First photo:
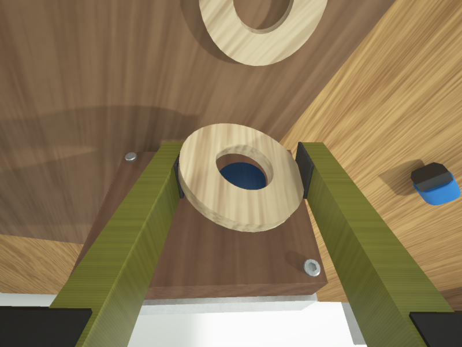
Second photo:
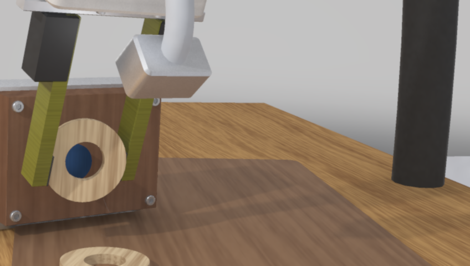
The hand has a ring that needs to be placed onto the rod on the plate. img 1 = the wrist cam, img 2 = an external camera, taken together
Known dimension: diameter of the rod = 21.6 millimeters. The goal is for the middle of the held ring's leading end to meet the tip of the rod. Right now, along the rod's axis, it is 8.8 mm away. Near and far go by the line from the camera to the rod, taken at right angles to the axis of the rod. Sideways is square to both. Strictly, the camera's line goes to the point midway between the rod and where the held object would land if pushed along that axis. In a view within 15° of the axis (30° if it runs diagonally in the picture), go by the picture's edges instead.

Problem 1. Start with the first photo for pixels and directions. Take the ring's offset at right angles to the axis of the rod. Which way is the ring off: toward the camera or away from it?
Toward the camera, 3.9 mm.
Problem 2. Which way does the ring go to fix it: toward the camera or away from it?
Away from the camera, 3.9 mm.
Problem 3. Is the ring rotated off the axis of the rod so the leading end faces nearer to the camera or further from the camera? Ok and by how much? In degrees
1.4° nearer
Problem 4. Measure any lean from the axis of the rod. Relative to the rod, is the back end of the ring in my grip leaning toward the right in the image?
Yes
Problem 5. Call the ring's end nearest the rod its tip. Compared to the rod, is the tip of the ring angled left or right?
Left.
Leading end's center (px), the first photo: [240, 174]
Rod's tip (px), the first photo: [240, 180]
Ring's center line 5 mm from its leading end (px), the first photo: [244, 165]
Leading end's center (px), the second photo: [83, 159]
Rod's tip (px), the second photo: [75, 162]
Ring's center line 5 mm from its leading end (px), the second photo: [84, 161]
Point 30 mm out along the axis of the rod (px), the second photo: [100, 173]
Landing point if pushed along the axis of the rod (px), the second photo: [75, 156]
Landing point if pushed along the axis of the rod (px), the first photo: [240, 187]
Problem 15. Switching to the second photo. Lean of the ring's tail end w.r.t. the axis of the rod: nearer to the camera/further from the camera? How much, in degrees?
14.7° nearer
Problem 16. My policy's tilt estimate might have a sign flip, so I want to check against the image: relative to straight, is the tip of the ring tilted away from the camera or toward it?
The tip is tilted away from the camera.
